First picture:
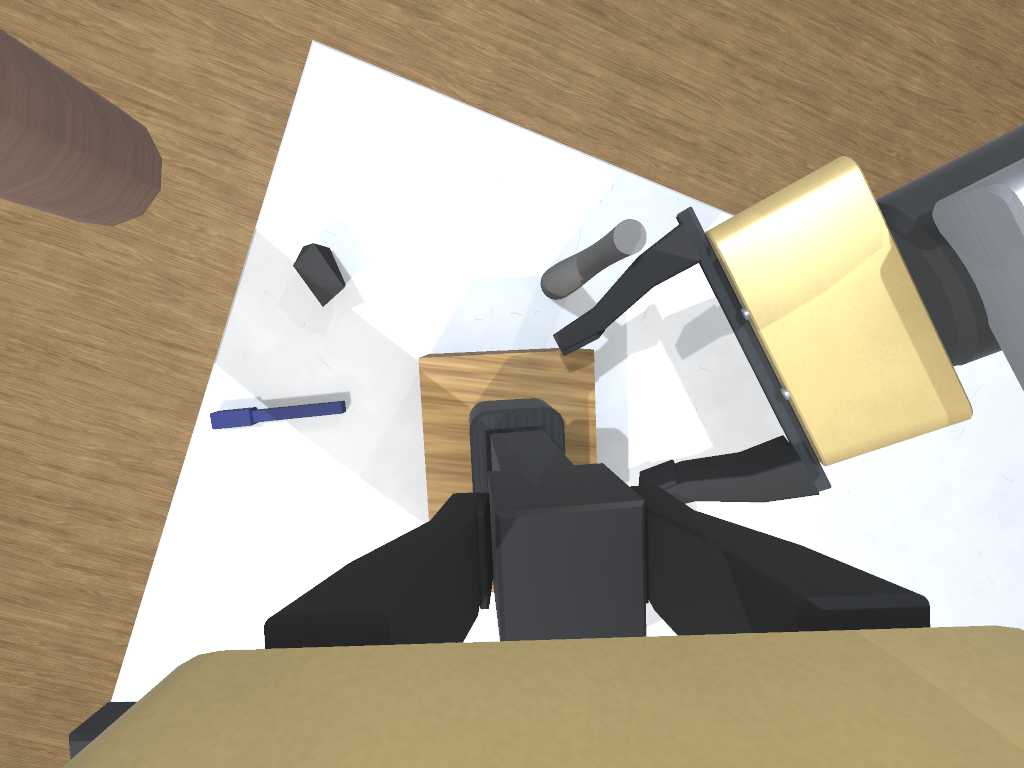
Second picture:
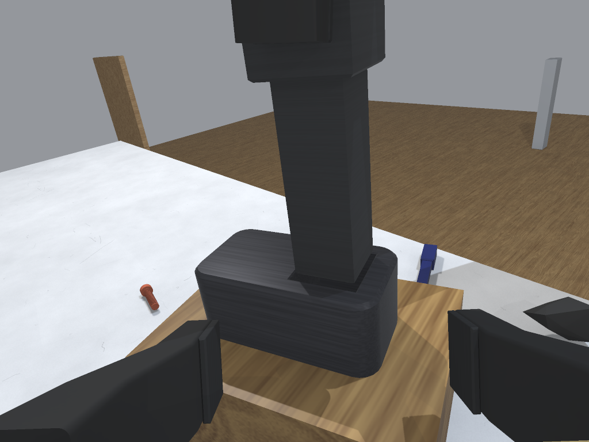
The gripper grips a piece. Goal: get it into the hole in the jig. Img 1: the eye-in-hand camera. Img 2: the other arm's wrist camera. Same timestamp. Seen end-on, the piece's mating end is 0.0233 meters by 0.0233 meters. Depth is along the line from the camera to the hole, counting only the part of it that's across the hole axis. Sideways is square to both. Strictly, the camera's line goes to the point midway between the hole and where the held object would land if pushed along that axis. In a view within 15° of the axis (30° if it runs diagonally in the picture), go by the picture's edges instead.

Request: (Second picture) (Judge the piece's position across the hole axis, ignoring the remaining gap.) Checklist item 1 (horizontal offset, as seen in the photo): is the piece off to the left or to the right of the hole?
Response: Right
